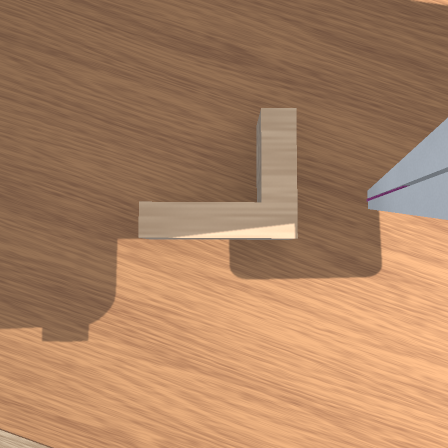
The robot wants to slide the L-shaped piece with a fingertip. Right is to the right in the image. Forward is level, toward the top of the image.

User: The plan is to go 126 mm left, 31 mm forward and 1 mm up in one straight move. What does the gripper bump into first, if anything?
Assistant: The L-shaped piece
